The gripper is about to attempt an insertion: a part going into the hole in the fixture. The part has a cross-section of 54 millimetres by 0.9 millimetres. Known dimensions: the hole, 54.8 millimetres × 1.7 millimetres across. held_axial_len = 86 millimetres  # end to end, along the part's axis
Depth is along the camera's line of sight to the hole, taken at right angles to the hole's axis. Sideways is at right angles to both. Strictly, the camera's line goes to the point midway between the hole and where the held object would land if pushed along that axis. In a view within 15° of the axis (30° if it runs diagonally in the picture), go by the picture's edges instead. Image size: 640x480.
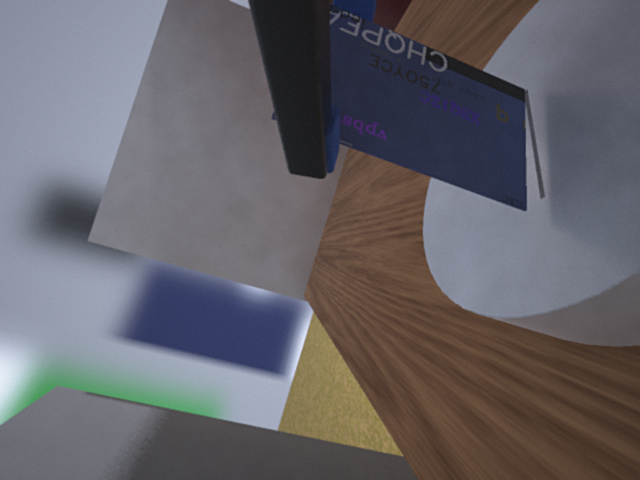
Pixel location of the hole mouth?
[533, 138]

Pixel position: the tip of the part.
[525, 145]

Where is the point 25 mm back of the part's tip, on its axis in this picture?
[464, 120]

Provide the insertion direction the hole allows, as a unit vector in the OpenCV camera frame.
[0.94, 0.29, 0.16]

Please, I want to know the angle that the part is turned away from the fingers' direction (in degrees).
73

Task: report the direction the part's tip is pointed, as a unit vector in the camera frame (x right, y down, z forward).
[0.94, 0.29, 0.16]

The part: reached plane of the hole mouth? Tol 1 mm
No

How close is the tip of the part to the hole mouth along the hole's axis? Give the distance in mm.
5 mm

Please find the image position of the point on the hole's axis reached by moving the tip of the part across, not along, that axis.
[522, 134]

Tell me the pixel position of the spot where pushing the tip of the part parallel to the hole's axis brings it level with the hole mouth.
[536, 149]

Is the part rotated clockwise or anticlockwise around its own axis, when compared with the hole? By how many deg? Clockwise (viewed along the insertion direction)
6° clockwise

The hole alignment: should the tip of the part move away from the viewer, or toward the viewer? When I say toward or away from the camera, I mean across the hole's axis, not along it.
Away

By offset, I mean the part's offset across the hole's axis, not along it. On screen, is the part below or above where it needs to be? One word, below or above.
below

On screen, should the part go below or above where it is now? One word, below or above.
above

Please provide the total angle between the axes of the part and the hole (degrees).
0
